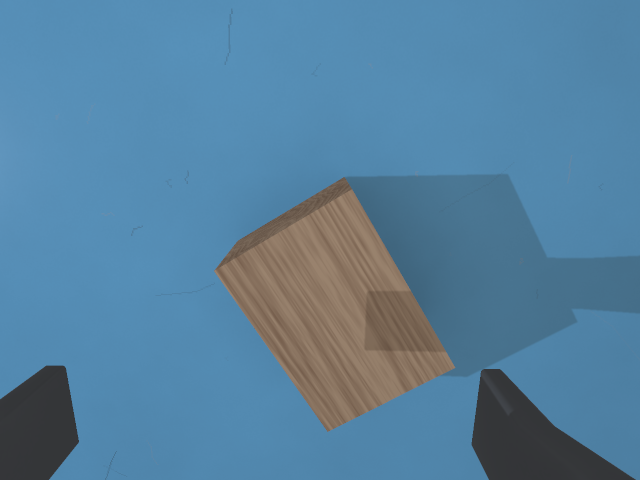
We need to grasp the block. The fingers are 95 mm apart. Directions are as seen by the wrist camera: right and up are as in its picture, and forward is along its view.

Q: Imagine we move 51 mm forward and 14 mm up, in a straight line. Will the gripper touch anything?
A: Yes

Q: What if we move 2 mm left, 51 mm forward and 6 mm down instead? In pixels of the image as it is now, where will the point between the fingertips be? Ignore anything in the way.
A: (286, 363)

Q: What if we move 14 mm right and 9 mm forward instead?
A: (331, 392)

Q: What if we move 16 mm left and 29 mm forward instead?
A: (234, 365)

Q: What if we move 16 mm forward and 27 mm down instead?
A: (281, 478)
